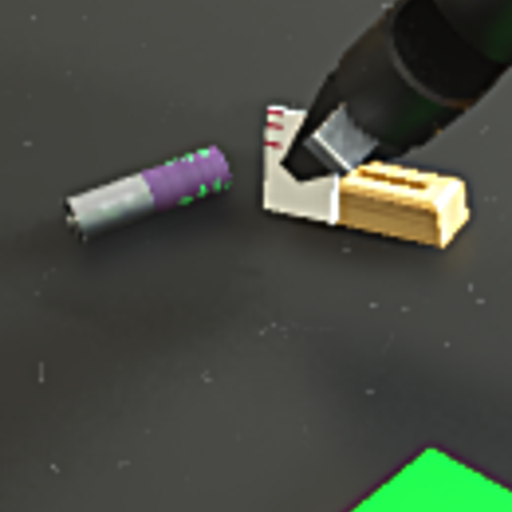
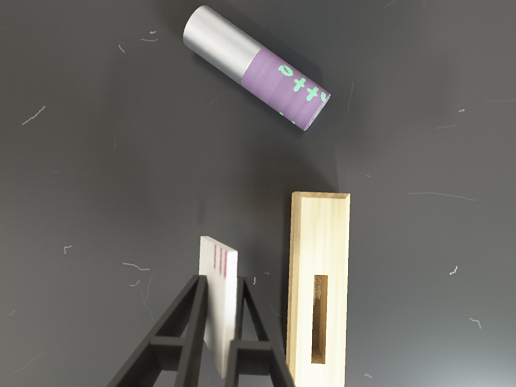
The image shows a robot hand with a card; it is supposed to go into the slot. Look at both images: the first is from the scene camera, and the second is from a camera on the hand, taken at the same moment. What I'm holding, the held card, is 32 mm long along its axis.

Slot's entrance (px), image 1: [391, 179]
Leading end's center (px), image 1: [299, 215]
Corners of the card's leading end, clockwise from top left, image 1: [263, 208], [267, 206], [336, 221], [332, 223]
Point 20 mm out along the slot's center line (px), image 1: [384, 127]
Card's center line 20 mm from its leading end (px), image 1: [302, 152]
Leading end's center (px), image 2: [202, 279]
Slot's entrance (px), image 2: [319, 319]
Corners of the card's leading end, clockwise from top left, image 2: [200, 236], [208, 236], [204, 322], [196, 323]
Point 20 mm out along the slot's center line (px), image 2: [332, 347]
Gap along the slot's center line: 7 mm
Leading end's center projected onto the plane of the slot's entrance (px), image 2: [206, 274]
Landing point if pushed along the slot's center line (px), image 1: [303, 233]

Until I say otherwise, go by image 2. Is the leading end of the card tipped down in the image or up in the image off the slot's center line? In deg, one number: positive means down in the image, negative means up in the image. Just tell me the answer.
0

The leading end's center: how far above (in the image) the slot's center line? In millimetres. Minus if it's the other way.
+13

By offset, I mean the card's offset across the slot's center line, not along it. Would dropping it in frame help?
Yes
